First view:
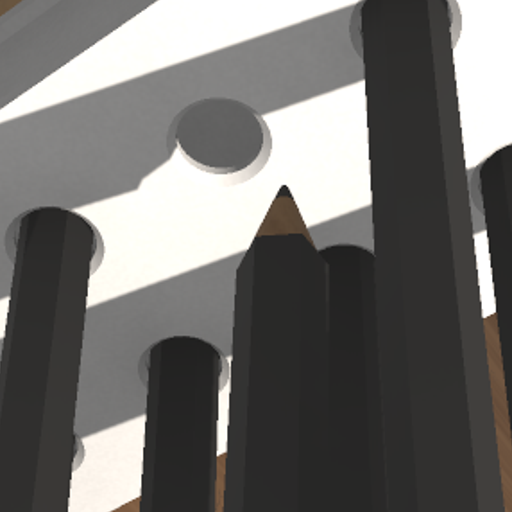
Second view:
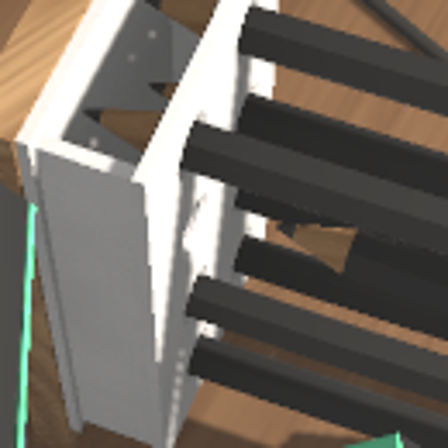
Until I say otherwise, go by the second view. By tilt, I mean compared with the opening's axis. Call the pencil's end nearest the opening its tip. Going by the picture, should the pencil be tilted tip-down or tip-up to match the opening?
tip-down
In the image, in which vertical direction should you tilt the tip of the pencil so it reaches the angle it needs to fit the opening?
Down
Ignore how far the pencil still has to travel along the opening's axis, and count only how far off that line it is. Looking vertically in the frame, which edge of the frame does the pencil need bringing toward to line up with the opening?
The bottom edge
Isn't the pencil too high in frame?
Yes
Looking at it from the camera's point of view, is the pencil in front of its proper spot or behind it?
front
